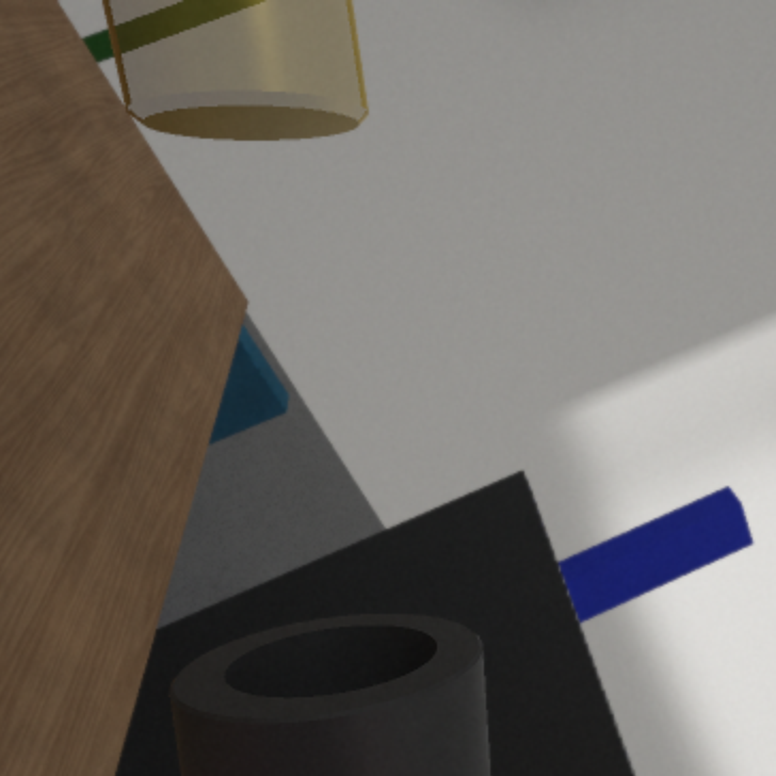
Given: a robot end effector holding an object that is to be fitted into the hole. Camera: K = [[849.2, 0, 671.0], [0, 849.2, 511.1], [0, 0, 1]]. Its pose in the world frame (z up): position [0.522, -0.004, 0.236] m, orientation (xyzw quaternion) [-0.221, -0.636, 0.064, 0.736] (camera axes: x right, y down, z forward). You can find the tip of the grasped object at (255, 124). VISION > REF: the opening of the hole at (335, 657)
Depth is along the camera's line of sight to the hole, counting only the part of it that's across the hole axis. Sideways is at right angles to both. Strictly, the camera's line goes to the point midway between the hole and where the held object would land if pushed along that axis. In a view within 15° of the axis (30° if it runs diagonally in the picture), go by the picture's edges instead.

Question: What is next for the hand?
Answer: Swing the object's back end 4° right and 3° away from the camera, pivoting on its tip. Move the object 0.25 cm right and 0.42 cm away from the camera. Then slide it straight in.

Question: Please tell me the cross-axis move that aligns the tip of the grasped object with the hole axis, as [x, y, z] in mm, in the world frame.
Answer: [-4.6, 0.5, 1.4]

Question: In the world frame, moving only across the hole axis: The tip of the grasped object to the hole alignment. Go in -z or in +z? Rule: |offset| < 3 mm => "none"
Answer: none

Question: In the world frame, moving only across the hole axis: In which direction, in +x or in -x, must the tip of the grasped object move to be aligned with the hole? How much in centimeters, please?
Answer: 0.46 cm -x

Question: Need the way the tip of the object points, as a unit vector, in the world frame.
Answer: [-0.07, 0.95, -0.31]

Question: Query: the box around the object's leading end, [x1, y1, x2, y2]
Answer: [142, 105, 359, 140]

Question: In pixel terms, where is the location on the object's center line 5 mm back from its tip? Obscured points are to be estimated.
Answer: (245, 69)

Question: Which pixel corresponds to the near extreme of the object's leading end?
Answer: (252, 105)

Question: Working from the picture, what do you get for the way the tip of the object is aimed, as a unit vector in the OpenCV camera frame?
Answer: [0.06, 0.96, 0.27]

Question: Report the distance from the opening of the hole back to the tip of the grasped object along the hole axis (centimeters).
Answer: 5.83

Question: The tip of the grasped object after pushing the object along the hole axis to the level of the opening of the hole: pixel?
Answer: (313, 672)
